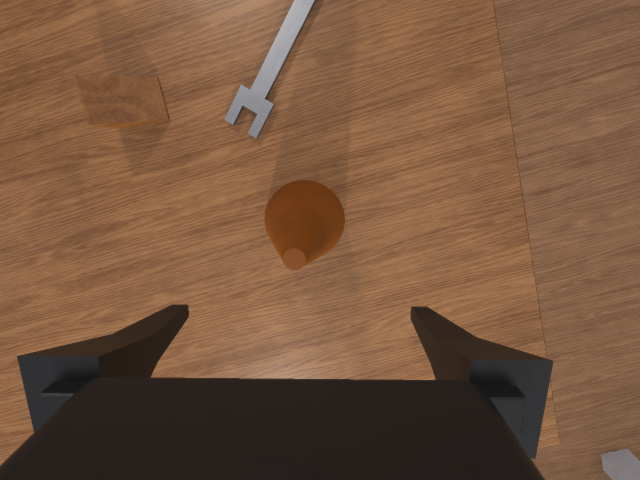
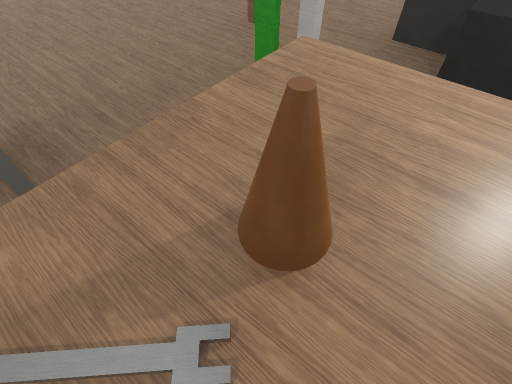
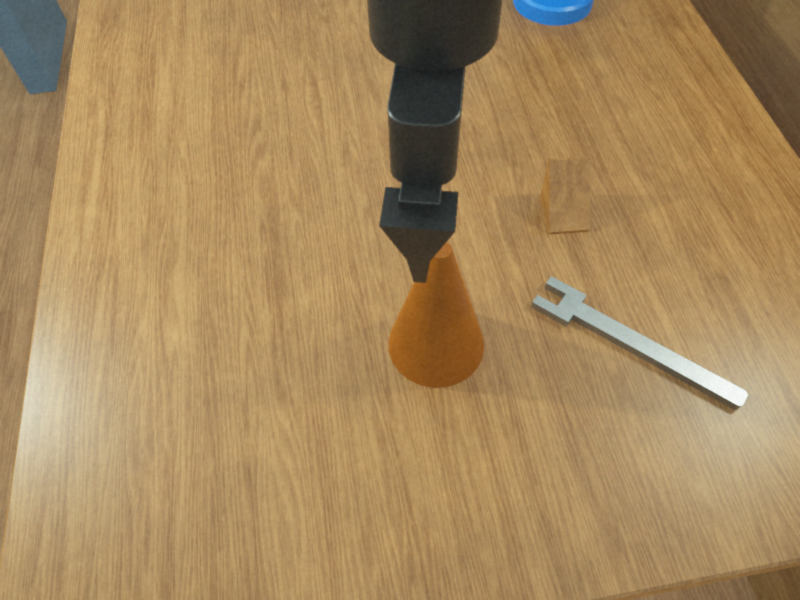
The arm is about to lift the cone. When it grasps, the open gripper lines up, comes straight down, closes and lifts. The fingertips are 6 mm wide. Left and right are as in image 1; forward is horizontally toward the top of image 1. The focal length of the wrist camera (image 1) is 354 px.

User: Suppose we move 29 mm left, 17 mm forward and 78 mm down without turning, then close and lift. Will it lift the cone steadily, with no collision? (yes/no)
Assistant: no

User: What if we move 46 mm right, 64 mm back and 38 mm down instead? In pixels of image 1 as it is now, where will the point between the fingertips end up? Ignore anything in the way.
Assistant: (380, 382)

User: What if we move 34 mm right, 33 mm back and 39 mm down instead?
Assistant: (361, 333)

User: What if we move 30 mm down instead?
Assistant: (303, 286)

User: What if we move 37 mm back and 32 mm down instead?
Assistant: (303, 346)
